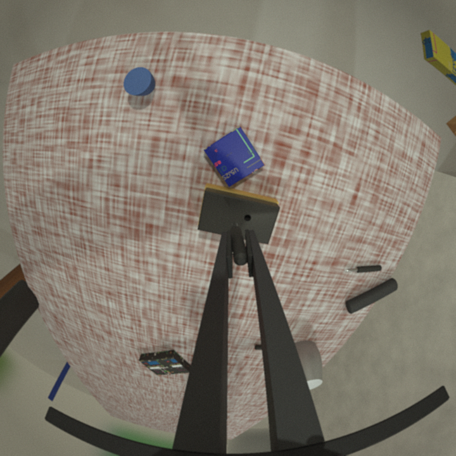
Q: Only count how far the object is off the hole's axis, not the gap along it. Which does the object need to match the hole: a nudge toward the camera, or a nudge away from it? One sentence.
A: It needs a nudge away from the camera.
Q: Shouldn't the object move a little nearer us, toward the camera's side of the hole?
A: No
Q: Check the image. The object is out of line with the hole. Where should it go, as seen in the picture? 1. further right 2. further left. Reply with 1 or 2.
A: 1
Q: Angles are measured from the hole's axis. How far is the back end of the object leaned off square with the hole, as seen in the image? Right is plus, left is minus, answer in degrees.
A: 3.2°
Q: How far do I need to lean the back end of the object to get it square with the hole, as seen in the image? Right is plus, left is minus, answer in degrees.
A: -3.2°
